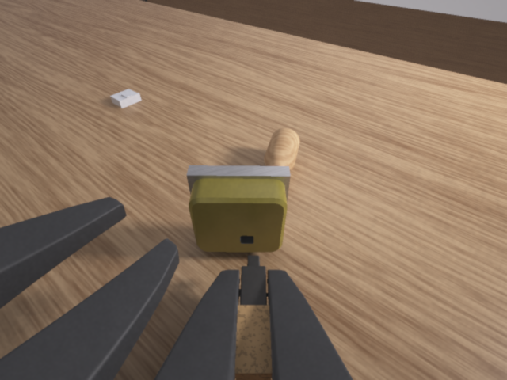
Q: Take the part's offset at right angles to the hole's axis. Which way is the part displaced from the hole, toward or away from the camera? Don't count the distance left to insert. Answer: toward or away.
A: toward

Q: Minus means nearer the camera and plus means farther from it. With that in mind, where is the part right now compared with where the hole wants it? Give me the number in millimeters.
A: -2 mm

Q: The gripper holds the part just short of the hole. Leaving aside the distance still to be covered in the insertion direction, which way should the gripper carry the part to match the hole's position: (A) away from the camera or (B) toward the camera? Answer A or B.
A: A

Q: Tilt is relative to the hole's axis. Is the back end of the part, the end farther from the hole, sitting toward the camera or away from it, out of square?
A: Toward the camera

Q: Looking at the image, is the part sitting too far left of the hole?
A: No

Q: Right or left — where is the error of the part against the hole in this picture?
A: Right

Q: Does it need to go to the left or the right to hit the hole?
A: left
